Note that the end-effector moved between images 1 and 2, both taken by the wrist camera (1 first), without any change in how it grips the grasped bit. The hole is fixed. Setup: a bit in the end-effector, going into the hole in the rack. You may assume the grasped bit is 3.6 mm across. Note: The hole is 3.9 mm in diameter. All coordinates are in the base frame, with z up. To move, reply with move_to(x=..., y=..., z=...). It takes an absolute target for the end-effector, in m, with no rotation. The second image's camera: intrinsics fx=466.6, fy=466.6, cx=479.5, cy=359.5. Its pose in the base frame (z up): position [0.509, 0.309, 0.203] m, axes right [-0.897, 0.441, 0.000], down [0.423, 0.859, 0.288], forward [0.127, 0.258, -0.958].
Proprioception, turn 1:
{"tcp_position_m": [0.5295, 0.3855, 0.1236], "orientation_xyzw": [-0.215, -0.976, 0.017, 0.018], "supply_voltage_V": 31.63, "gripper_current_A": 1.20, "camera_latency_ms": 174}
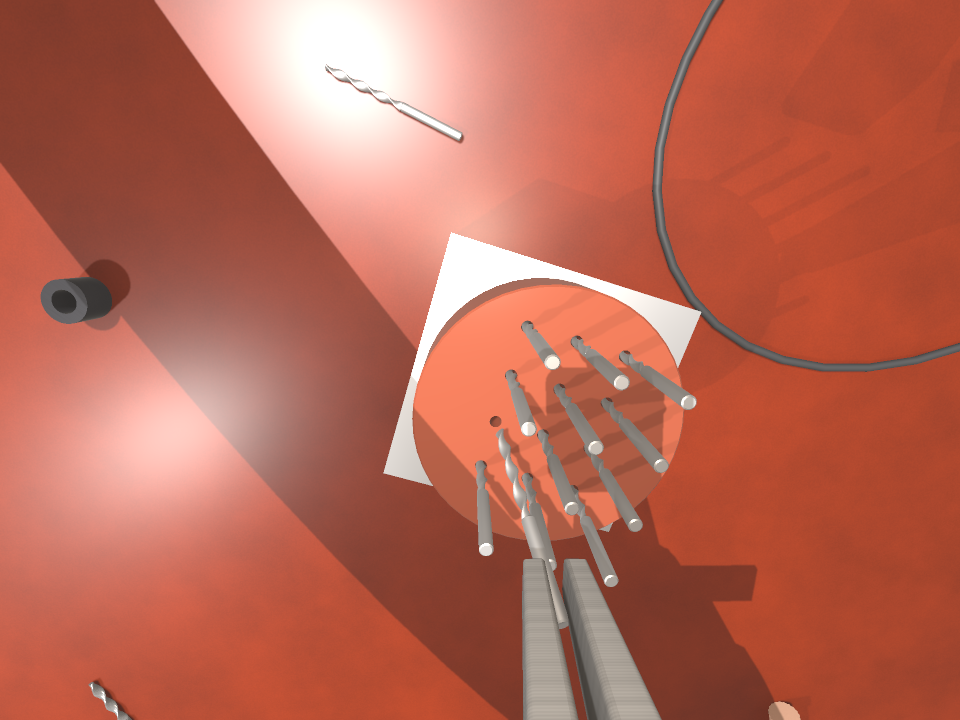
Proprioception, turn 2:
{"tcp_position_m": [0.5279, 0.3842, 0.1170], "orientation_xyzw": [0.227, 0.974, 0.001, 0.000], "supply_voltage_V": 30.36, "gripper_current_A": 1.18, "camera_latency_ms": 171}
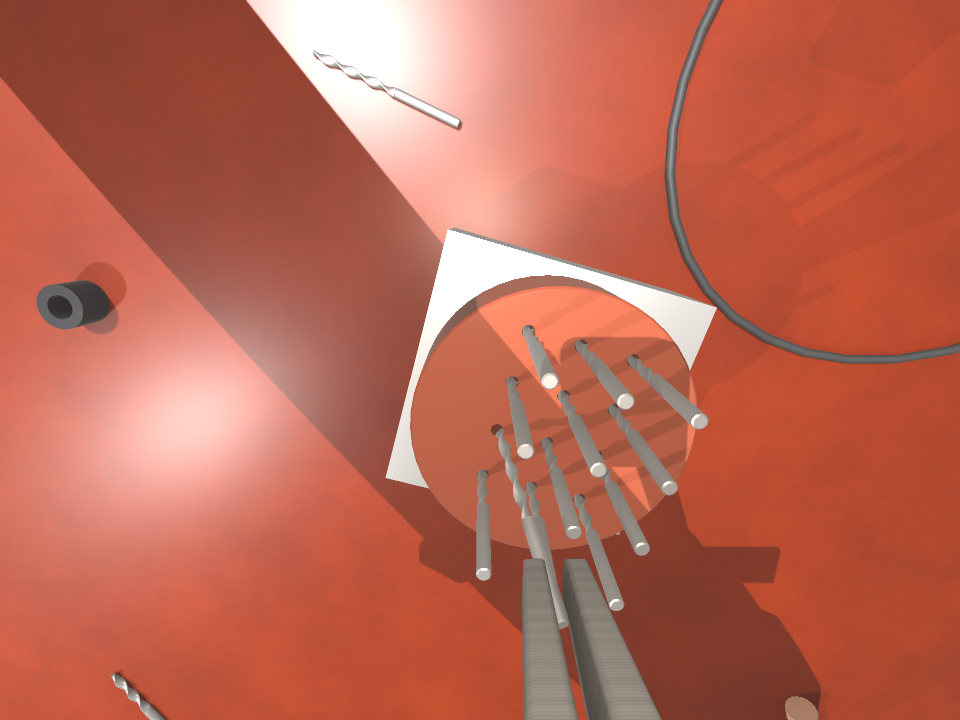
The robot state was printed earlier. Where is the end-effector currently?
[0.5279, 0.3842, 0.1170]

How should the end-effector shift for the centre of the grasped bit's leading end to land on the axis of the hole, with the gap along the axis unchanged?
move_to(x=0.5284, y=0.3834, z=0.1170)
